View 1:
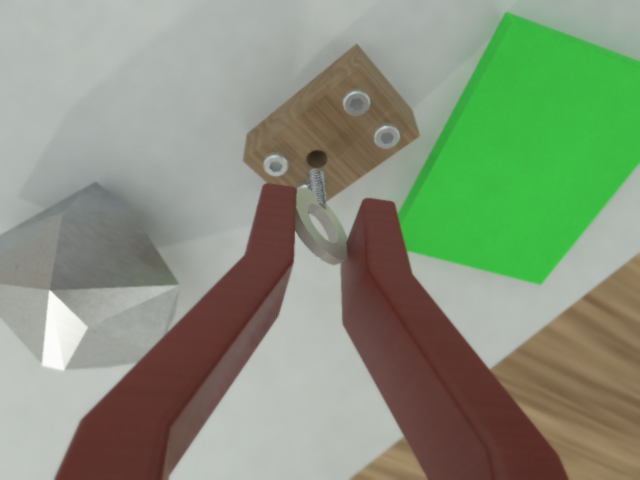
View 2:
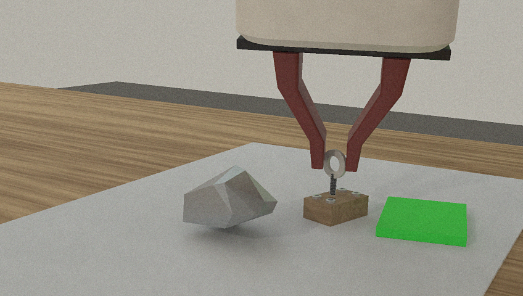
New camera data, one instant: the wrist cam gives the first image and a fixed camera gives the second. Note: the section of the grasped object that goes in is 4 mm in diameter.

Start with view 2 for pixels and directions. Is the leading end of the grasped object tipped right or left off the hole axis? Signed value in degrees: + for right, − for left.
-1
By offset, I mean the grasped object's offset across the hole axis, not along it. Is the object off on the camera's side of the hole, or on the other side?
the camera's side
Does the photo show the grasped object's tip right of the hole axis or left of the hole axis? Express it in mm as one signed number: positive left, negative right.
0
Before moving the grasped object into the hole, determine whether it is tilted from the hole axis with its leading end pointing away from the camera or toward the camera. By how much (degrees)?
Toward, 1°
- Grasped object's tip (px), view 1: (315, 175)
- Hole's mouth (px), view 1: (317, 160)
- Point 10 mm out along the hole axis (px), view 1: (317, 184)
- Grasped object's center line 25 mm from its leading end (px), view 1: (319, 245)
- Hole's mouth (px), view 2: (332, 198)
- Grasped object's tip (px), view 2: (332, 194)
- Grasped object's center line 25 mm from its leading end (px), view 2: (335, 153)
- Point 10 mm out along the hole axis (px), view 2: (333, 182)
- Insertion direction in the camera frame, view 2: [-0.02, 0.98, 0.21]
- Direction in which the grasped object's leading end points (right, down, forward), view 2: [-0.04, 0.98, 0.20]
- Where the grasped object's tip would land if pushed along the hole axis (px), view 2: (332, 199)
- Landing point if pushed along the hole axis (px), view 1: (315, 168)
